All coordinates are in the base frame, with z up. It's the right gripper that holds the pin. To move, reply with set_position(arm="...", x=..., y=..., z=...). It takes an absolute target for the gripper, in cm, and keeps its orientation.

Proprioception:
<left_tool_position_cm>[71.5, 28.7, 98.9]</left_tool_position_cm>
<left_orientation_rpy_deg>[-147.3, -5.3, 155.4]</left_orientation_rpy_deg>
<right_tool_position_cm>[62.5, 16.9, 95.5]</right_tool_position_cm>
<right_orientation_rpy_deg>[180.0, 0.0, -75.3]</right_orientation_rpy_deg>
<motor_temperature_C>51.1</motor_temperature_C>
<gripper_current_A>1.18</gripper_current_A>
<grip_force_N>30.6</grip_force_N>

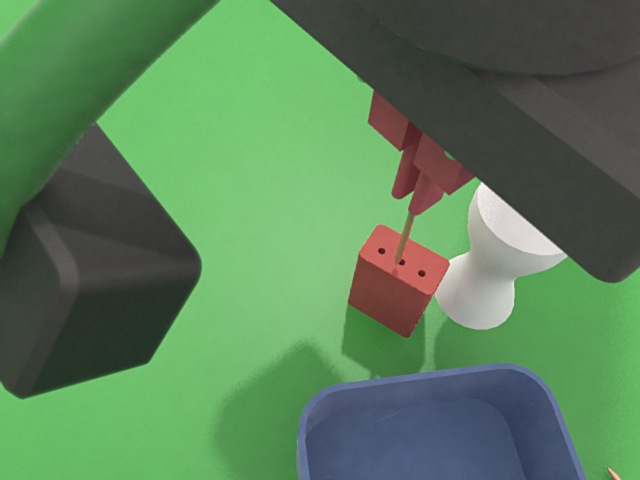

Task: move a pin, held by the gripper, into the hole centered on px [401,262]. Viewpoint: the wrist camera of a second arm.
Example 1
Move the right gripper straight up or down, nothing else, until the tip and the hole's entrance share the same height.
set_position(arm="right", x=62.5, y=16.9, z=95.3)
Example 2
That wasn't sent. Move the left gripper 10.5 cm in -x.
set_position(arm="left", x=61.0, y=28.7, z=98.9)
